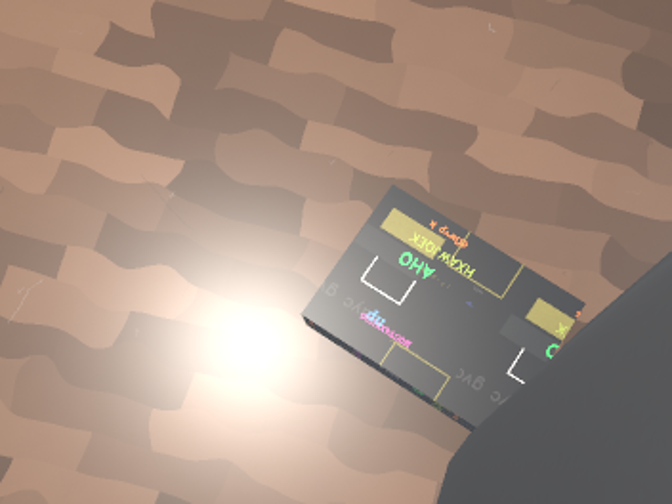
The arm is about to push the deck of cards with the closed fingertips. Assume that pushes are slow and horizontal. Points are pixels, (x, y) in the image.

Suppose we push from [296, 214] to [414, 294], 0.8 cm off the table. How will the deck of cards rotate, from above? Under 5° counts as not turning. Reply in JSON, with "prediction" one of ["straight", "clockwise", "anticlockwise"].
{"prediction": "straight"}
